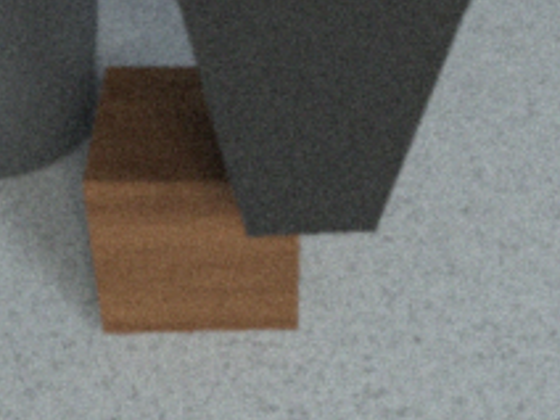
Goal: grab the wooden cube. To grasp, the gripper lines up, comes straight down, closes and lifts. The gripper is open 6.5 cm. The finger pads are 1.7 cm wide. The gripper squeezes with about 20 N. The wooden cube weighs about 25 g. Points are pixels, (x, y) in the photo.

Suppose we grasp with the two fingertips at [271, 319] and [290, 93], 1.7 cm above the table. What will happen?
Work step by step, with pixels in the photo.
Way in: clear.
The fingers overlap it by 1.7 cm from their tips.
Width at the pads: 3.5 cm
Once gripped, the pads press on it head-on.
Weight: about 25 g
Center of mass: [201, 196], 1.4 cm horizontally from the middle of where it's gripped
The pads can hold that.
Answer: It's held firmly, and lifts cleanly.
